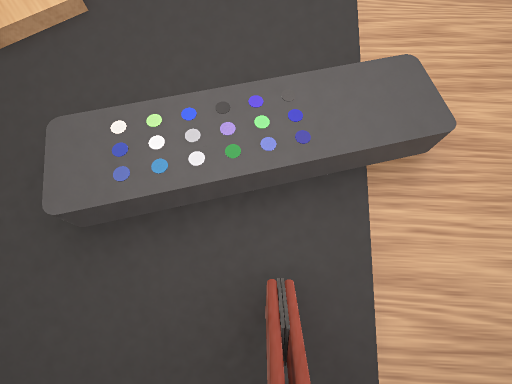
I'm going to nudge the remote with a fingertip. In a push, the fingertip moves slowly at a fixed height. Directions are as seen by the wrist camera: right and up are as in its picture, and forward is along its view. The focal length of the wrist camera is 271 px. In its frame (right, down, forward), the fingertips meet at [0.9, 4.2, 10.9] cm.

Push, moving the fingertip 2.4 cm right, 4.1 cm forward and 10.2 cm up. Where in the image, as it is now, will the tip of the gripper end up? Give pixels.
[316, 82]

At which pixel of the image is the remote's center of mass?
[253, 135]

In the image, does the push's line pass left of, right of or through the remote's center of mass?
Right of it

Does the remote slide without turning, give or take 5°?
No.
